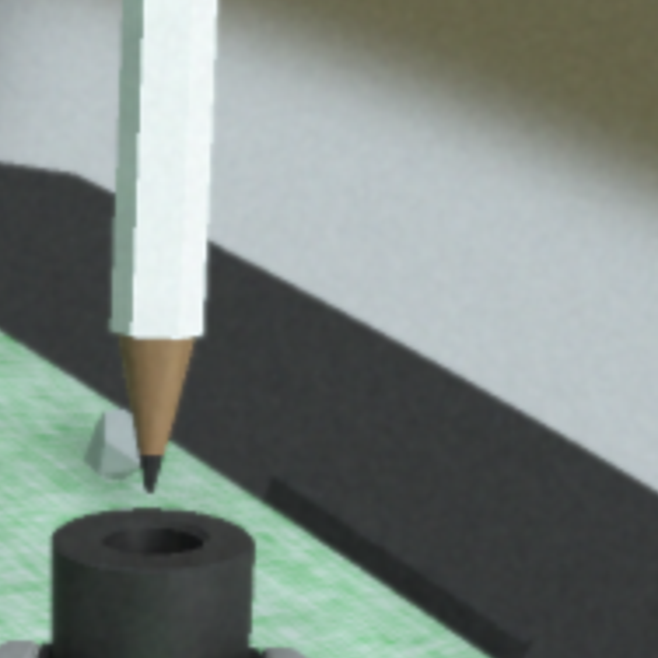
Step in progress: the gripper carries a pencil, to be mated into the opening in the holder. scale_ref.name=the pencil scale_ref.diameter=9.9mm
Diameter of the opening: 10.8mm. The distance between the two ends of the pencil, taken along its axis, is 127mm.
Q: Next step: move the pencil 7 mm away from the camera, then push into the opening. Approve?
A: Not yet. That move goes the wrong way. Shift the pencil 7 mm towards the camera. Then slide it straight in.
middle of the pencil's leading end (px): (149, 491)
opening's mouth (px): (153, 536)
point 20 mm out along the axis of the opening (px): (156, 351)
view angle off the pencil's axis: 75.7°

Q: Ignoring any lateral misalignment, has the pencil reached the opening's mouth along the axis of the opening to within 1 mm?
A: no
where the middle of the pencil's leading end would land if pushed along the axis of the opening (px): (149, 517)
